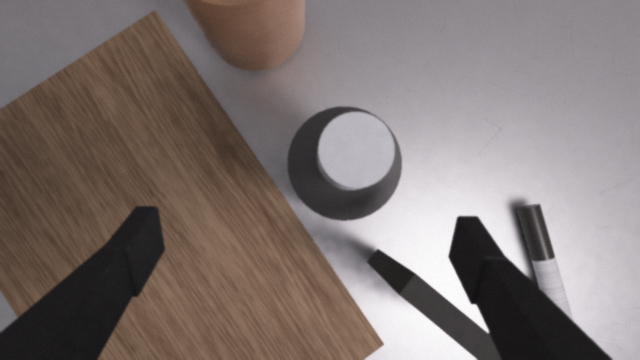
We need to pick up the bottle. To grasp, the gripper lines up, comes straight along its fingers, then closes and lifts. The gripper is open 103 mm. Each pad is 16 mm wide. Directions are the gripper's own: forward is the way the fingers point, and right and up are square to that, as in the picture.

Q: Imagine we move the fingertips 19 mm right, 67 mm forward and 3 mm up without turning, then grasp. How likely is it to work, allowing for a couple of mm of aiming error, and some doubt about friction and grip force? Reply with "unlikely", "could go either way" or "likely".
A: likely
